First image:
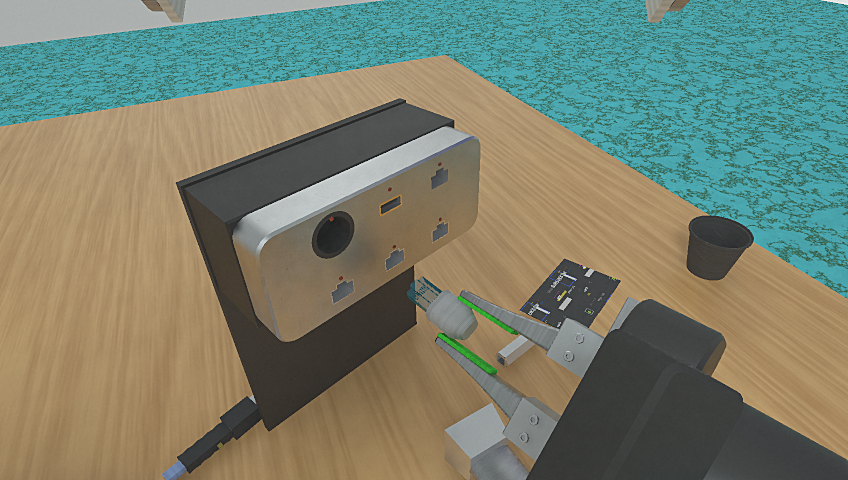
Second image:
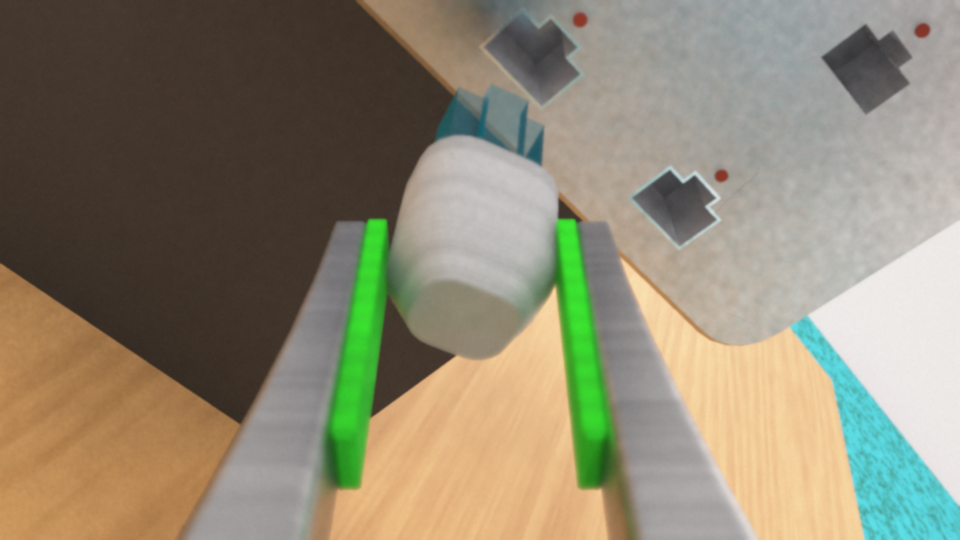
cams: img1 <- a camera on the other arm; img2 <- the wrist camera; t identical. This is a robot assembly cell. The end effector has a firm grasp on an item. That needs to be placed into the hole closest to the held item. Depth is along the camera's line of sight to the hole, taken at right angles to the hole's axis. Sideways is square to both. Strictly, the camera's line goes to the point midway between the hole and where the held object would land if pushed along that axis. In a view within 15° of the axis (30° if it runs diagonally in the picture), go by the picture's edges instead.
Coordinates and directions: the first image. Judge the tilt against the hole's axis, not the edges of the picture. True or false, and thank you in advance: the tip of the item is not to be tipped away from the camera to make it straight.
False

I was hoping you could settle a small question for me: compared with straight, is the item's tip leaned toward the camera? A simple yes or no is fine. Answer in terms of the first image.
Yes

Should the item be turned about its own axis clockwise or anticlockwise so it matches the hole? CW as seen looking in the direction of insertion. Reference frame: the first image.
clockwise

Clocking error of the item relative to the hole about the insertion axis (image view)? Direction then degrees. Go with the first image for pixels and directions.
CCW 22 deg

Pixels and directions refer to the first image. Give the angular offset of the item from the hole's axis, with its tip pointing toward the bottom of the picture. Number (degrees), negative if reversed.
-4
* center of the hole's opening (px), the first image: [395, 260]
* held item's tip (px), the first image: [415, 287]
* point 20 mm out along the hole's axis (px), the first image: [422, 277]
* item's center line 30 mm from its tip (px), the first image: [461, 323]
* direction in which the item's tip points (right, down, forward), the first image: [-0.70, -0.50, 0.52]
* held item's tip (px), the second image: [490, 125]
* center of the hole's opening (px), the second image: [532, 60]
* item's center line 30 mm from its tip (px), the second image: [468, 282]
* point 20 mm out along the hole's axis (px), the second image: [539, 124]
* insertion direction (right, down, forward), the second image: [0.00, -0.57, 0.82]
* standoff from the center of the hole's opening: 18 mm
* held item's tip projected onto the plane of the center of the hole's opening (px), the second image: [489, 66]
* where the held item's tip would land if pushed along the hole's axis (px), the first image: [390, 270]

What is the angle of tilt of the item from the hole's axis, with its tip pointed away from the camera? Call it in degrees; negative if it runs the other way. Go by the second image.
-5
